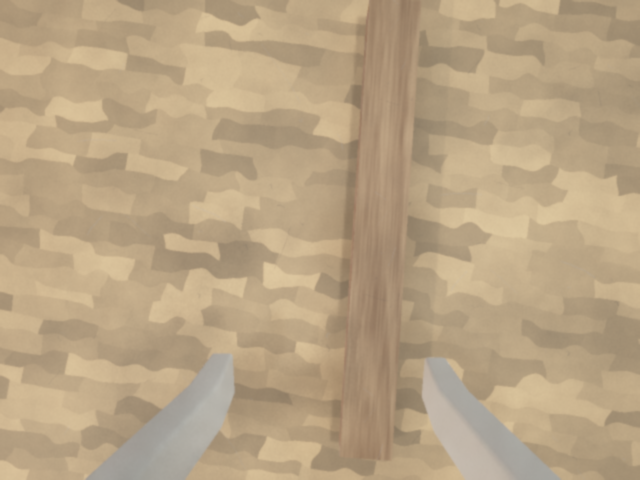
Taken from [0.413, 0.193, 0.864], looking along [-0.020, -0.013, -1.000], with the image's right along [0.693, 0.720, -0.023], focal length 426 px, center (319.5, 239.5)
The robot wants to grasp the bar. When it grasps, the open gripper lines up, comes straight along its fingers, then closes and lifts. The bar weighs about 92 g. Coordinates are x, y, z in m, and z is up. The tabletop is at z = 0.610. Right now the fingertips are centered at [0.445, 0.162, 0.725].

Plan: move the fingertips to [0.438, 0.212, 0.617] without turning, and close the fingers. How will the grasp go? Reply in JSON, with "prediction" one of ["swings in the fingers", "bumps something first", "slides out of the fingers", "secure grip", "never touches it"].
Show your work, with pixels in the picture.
Open fingertips: [329, 250] and [436, 252]
Their height above the table: 0.007 m
Way in: clear.
The fingers overlap it by 0.017 m from their tips.
Width at the pads: 0.028 m
Once gripped, the pads press on it head-on.
Weight: about 92 g
Center of mass: [378, 229]
The pads can hold that.
Answer: {"prediction": "secure grip"}
